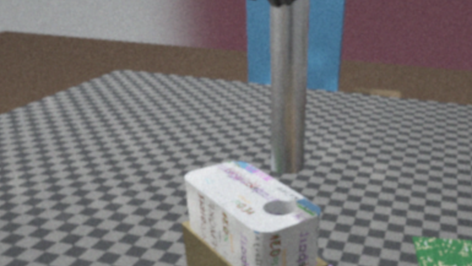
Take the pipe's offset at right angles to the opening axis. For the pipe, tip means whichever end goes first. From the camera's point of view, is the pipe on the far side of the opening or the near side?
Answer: The far side
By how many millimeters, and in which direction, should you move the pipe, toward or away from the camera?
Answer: 9.5 mm toward the camera
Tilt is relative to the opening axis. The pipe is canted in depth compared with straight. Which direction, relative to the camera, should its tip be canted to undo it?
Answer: Away from the camera
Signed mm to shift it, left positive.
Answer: 2.8 mm
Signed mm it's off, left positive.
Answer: -2.8 mm
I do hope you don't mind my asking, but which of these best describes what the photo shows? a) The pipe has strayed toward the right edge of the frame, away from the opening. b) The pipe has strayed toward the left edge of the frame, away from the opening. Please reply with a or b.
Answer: a
